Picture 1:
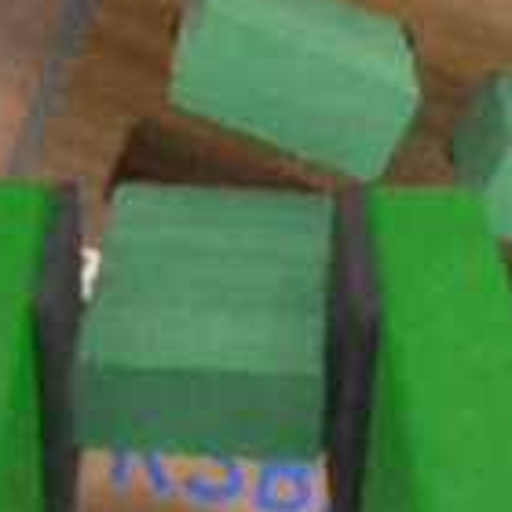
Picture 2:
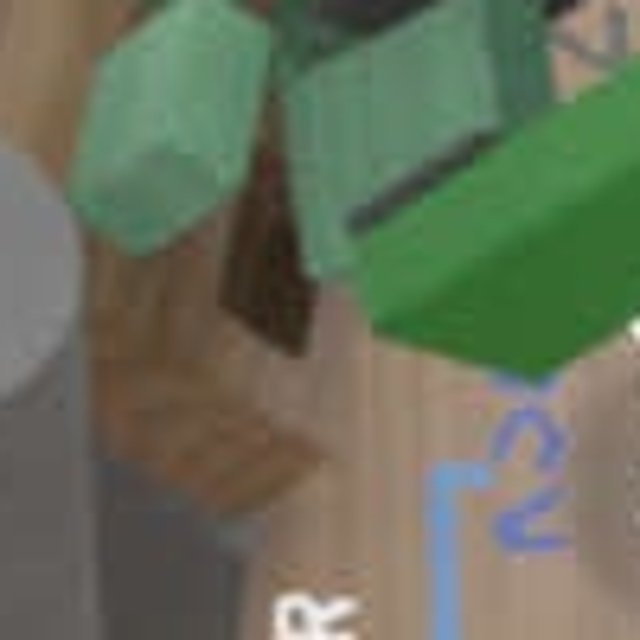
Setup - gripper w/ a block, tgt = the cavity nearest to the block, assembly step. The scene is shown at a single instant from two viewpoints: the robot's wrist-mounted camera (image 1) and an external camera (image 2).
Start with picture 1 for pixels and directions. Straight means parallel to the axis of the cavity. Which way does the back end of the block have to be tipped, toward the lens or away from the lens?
Toward the lens
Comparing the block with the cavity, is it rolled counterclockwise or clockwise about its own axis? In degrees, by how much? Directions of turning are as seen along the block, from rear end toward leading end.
counterclockwise, 22°
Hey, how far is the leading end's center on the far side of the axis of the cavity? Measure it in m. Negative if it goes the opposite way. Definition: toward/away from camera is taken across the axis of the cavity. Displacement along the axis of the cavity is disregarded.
-0.0019
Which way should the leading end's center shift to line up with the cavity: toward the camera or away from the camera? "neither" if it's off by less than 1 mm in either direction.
away
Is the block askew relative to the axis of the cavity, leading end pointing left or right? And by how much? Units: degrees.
right, 2°
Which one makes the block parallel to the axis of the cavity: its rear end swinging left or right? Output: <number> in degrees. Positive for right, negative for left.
+2
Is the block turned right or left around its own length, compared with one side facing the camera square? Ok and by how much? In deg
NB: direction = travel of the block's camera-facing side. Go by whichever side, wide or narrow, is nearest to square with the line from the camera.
left, 6°
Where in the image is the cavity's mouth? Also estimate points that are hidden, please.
(215, 199)
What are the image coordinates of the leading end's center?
(222, 230)
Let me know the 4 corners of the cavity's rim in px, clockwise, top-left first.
(136, 113), (335, 194), (290, 280), (97, 204)
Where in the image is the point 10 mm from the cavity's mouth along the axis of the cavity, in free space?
(211, 244)
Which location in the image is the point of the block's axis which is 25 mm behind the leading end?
(198, 398)
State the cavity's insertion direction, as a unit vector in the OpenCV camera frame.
[0.04, -0.50, 0.86]
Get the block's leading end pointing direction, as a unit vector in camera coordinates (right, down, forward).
[0.08, -0.59, 0.80]
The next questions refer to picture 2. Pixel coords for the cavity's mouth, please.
(276, 250)
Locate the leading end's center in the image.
(326, 192)
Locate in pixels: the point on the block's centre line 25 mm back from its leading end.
(511, 93)
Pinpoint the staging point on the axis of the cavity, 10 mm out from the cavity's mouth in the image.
(339, 206)
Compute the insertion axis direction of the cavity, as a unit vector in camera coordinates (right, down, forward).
[-0.60, 0.55, 0.59]
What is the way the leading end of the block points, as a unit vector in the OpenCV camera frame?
[-0.68, 0.48, 0.55]
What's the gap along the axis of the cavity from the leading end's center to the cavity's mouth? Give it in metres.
0.0104 m
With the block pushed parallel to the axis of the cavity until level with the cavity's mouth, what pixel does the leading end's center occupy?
(261, 238)
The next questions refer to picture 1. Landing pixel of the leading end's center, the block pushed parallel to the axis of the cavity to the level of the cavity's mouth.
(225, 184)
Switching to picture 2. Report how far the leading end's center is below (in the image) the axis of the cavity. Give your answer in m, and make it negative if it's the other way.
-0.0019
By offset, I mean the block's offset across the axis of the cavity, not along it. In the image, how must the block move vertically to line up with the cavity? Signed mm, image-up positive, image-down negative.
-1.9 mm
